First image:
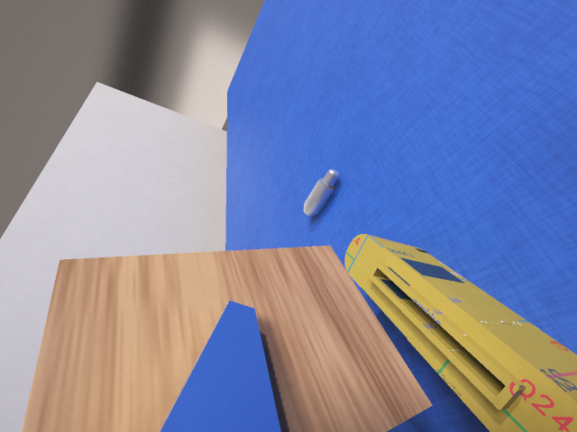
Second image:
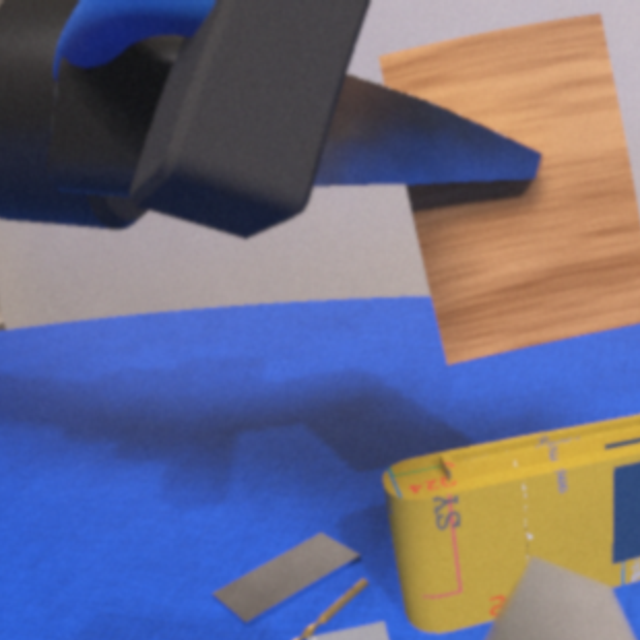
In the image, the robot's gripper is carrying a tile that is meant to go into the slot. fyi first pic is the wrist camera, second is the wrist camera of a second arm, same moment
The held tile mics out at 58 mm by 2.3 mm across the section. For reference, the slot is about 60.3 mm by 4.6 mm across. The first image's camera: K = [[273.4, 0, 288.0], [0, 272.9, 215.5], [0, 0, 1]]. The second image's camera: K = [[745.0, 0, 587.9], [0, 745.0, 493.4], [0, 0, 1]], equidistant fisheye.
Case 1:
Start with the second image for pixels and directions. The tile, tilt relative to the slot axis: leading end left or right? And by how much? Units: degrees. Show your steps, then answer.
Leading end at (552, 340)
50 mm back along its center line: (515, 158)
If it were straight, that would be at (549, 154)
The difference has a component of 34.4 px left
At about 3.95 px/mm, that's 34.4 / 3.95 = 8.7 mm
Its tail end leans asin(8.7 / 50) = 10° that way, so its leading end points right
Answer: 10° right
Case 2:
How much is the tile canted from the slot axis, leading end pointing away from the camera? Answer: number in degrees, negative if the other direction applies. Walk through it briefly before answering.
If it were straight, the tile would be seen about 72° from end-on
It's seen about 79° from end-on
Its tail end leans 79 - 72 = 7° farther from the camera, so its leading end points closer to the camera
Answer: -7
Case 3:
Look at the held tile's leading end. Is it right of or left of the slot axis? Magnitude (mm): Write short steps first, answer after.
Leading end at (552, 340), slot at (553, 438)
Gap along the axis ≈ 29.4 mm
Pushed straight in, it lands at (555, 439)
Its miss has a component of 1.6 px right
Scale that way ≈ 3.51 px/mm
Offset = 1.6 / 3.51 = 0.5 mm
Answer: 0.5 mm right
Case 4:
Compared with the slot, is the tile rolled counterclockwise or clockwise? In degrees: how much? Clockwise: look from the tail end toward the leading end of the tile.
16° clockwise
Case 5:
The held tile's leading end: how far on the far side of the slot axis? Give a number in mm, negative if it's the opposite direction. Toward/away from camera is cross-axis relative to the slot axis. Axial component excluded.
-0.6
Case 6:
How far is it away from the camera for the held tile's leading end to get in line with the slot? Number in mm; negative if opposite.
0.6
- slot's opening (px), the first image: (423, 317)
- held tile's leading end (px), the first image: (369, 310)
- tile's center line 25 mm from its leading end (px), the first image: (308, 324)
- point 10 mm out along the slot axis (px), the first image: (406, 315)
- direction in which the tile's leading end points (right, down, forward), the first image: [0.86, 0.01, 0.51]
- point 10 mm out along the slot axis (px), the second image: (552, 406)
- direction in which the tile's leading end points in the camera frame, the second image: [0.18, 0.90, 0.39]
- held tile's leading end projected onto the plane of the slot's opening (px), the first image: (423, 315)
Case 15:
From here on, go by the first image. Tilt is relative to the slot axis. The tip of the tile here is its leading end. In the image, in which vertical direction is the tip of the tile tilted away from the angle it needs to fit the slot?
Up
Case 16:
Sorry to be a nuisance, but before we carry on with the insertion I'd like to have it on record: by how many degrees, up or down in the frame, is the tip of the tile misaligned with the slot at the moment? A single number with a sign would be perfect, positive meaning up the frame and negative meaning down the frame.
+12°
